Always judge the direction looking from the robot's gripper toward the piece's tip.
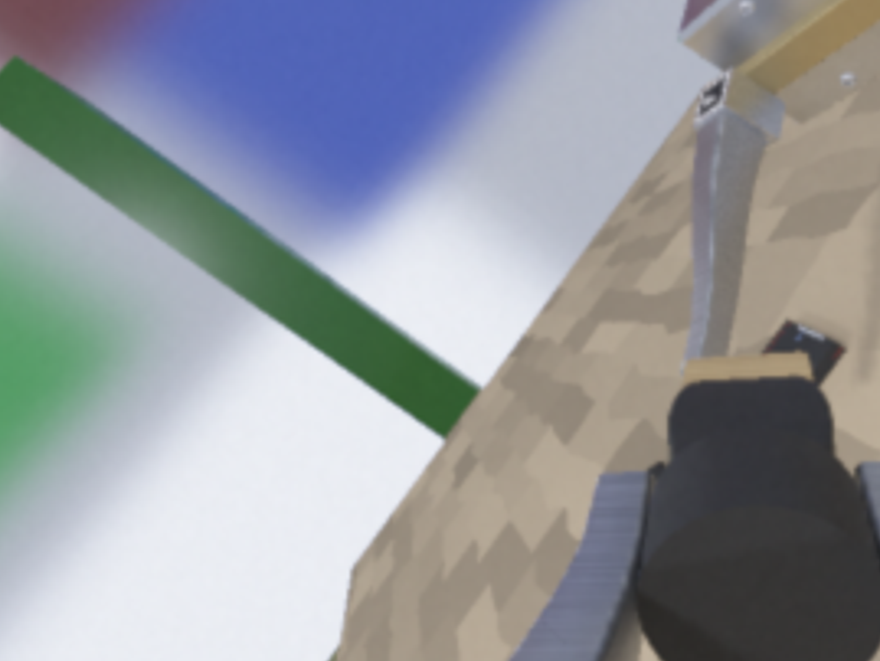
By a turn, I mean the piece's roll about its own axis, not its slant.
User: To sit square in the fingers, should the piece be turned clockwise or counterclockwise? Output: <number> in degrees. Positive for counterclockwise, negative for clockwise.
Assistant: 0
